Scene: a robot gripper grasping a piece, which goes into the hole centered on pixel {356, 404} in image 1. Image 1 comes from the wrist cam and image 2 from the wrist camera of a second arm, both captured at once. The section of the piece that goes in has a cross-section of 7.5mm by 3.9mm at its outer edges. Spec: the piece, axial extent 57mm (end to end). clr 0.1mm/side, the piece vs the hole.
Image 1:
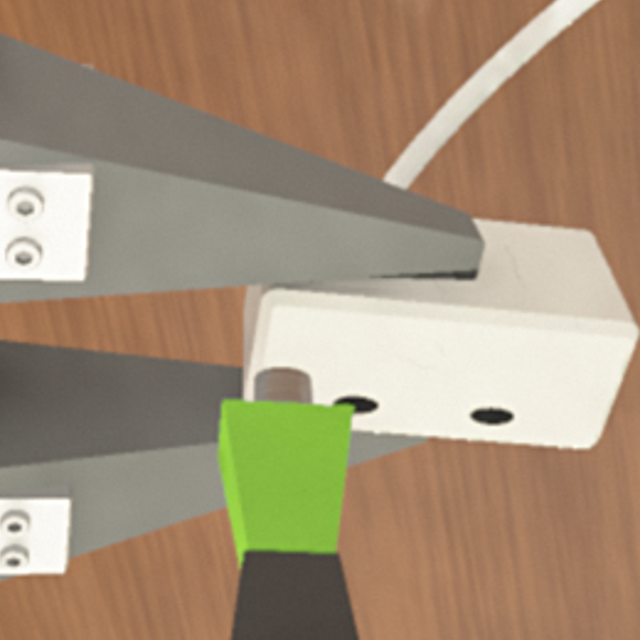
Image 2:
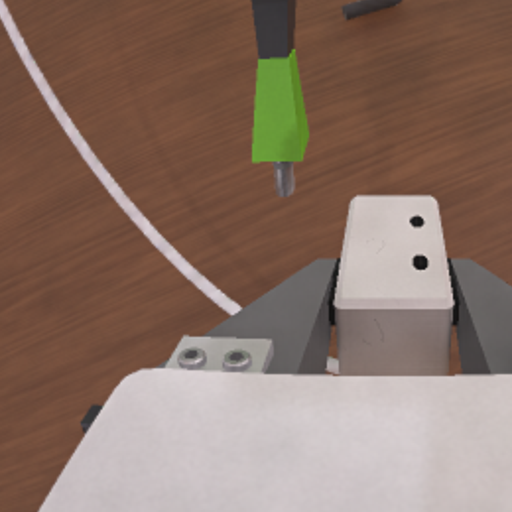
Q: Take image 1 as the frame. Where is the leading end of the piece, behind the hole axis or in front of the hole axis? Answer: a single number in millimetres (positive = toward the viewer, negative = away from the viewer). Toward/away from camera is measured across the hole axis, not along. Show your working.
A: Image 1: tip at [283, 377], hole at [356, 404]
Image 2: tip at [285, 190], hole at [420, 262]
Let g be the gap along the axis, d the offset away from image 1's camera, and s the offset to the right in image 1
s ≈ -10.0 mm
In image 1 it looks -4.3 mm out along the axis: 0.7 g + 0.72 d + 0.03 s = -4.3
In image 2 it looks -27.9 mm across the axis (right is positive): 0.96 d - 0.28 s = -27.9
Solving: g = 27.2 mm, d = -32.0 mm
Final answer: 32.0

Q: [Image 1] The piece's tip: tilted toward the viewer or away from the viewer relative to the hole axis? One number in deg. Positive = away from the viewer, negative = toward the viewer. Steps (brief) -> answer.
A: If it were straight, the piece would be seen about 42° from end-on
It's seen about 43° from end-on
Its tail end leans 43 - 42 = 1° away from the viewer, so its tip points toward the viewer
Final answer: -1

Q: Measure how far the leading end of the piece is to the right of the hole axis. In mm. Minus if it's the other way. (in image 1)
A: -10.0
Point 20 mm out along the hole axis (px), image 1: [368, 502]
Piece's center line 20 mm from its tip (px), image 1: [287, 505]
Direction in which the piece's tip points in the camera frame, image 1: [-0.03, -0.50, 0.87]
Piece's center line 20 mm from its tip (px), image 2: [279, 94]
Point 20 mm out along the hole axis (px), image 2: [422, 188]
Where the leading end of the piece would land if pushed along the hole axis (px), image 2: [296, 299]
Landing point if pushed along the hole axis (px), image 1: [278, 250]
